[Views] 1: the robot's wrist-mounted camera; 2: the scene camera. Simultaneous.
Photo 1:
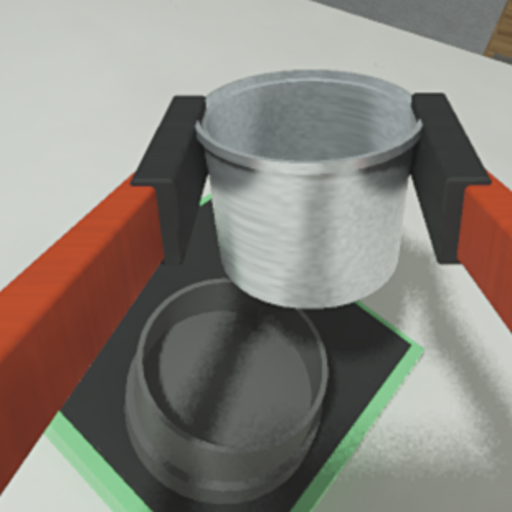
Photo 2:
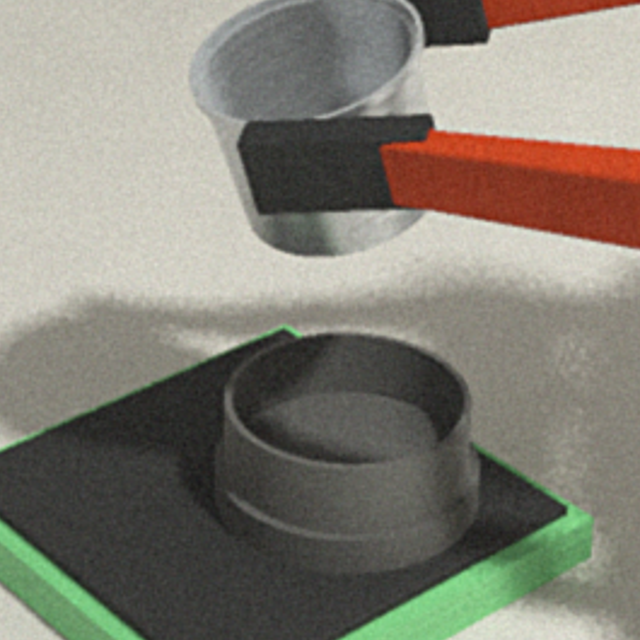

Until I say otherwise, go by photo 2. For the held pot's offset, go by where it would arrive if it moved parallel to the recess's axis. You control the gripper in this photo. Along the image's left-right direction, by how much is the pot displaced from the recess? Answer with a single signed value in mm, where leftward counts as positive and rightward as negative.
+1.5 mm
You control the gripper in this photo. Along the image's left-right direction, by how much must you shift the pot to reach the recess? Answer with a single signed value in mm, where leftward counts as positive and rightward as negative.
-1.5 mm
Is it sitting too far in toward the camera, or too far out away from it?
Too far out away from it
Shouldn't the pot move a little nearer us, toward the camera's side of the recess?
Yes
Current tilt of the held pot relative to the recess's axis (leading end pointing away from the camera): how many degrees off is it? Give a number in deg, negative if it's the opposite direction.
10.3
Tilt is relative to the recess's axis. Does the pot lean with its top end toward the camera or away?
toward
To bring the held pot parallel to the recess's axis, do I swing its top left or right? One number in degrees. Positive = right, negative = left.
13.3
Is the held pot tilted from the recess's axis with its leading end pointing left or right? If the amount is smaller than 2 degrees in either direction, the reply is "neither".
Right
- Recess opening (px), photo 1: [234, 355]
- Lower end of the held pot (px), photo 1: [308, 247]
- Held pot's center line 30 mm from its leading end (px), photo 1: [308, 127]
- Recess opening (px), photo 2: [347, 397]
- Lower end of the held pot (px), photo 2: [343, 191]
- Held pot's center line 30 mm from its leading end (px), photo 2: [309, 69]
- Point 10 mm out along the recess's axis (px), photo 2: [348, 353]
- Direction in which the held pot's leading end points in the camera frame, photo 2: [0.23, 0.85, 0.47]
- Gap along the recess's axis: 39.9 mm
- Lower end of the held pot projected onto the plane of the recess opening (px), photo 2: [340, 366]
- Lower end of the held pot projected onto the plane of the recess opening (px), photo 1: [276, 348]
